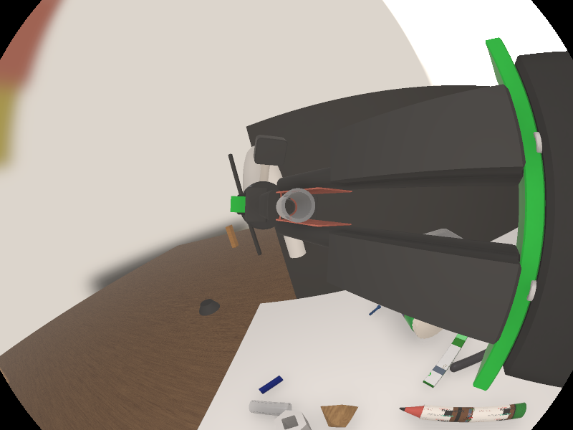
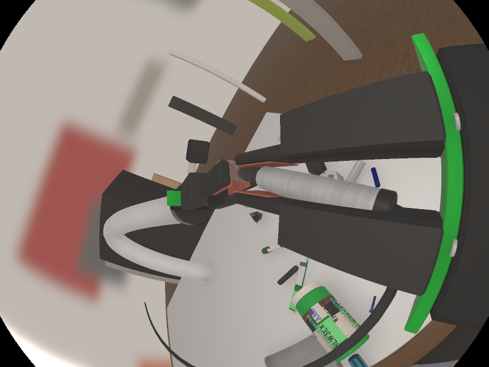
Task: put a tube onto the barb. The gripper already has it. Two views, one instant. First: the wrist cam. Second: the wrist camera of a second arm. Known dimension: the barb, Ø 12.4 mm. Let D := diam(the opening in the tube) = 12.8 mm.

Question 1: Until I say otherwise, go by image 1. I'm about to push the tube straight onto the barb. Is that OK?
Yes. It's lined up and straight, so slide it straight on.
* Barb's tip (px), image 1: (287, 207)
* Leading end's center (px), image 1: (288, 206)
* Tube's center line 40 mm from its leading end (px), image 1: (297, 205)
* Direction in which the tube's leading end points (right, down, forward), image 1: [-0.11, -0.02, 0.99]
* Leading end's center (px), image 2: (243, 172)
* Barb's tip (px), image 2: (243, 172)
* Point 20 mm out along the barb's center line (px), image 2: (233, 169)
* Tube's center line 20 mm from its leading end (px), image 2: (232, 169)
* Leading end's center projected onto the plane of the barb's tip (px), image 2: (243, 172)
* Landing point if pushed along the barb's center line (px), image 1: (287, 206)
